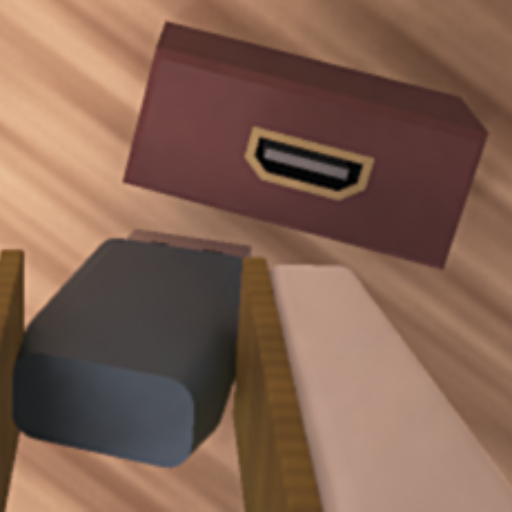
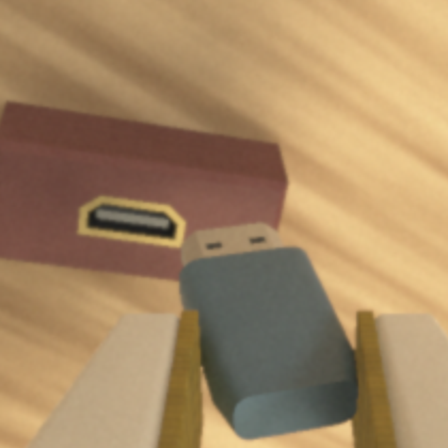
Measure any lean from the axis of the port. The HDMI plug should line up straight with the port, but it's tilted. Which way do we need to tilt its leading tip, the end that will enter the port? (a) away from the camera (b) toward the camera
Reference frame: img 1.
b

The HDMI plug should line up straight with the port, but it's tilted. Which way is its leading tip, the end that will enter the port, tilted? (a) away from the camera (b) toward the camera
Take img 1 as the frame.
a

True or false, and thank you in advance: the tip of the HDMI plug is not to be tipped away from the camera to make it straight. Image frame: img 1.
True

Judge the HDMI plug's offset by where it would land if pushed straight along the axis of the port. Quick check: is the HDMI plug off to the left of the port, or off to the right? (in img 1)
It's off to the left.

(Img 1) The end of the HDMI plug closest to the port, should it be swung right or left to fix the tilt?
It should be swung left.

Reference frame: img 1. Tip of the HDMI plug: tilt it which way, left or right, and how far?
8.5° to the left

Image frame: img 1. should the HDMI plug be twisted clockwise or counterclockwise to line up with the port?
clockwise

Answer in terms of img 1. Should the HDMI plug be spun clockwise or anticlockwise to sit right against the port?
clockwise

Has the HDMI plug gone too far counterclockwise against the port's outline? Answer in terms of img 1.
Yes

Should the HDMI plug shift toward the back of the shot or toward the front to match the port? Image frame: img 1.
Toward the front
